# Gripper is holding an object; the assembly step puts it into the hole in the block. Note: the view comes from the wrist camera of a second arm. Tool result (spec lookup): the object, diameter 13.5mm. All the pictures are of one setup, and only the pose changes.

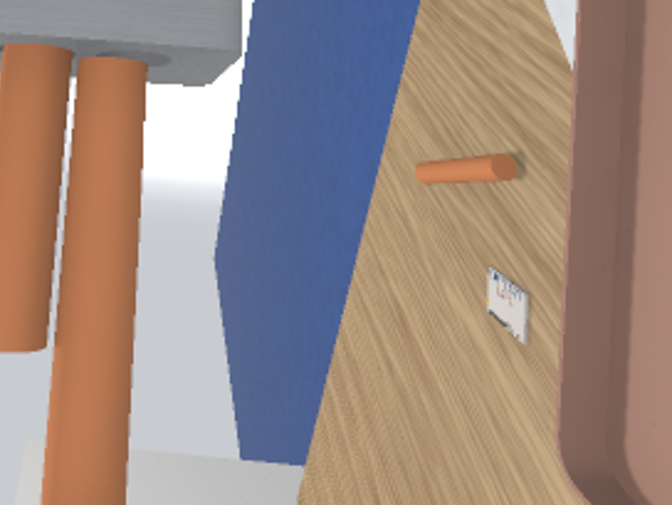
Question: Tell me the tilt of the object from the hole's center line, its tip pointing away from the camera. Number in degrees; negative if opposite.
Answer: -2.8
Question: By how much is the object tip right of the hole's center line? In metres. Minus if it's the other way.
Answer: -0.0043
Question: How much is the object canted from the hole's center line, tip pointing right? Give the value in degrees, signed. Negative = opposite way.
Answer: 0.2

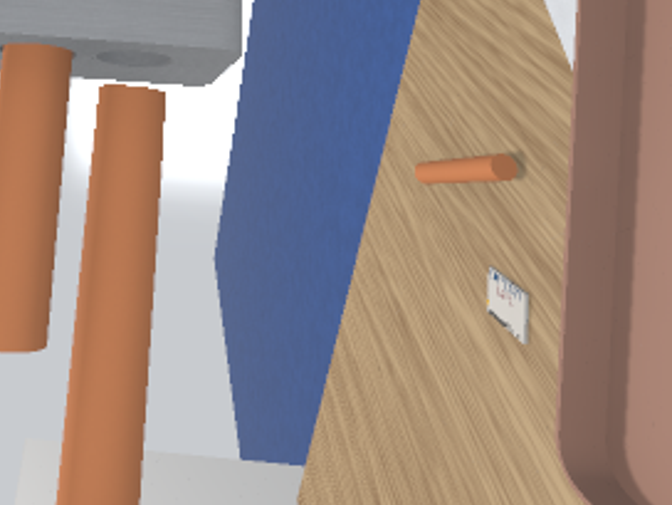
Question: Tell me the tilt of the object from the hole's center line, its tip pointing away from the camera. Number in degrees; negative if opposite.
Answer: -0.6
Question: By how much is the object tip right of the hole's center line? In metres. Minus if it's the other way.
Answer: -0.0002
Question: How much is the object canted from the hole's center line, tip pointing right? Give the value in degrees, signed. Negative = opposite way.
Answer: 1.8
